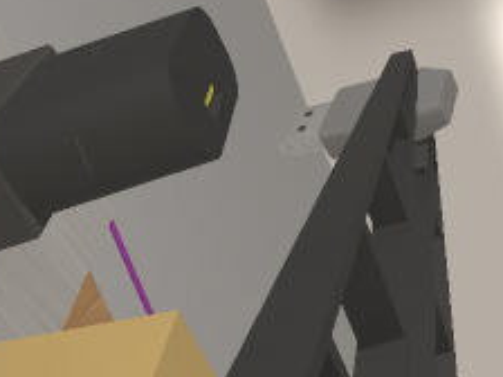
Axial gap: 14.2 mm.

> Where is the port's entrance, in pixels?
(214, 97)

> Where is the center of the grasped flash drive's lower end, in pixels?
(287, 134)

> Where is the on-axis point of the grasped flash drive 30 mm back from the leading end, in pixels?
(411, 105)

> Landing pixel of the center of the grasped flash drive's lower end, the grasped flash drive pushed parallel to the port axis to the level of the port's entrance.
(226, 154)

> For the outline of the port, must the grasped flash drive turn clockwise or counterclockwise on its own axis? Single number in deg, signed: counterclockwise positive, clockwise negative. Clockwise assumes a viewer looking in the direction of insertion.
-2

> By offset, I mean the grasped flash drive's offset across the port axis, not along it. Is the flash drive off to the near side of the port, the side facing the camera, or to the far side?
near

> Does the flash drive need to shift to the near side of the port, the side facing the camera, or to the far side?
far

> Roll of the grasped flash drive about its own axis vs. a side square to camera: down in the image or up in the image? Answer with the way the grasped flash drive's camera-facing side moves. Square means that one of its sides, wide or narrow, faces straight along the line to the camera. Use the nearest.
Down

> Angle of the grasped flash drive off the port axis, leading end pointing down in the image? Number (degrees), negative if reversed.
-4

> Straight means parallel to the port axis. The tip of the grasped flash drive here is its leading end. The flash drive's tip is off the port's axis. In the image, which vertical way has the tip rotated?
Up

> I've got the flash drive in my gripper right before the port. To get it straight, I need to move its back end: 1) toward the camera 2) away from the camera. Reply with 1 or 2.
2

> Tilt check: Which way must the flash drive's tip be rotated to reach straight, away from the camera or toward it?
The tip must be rotated 17° toward the camera.
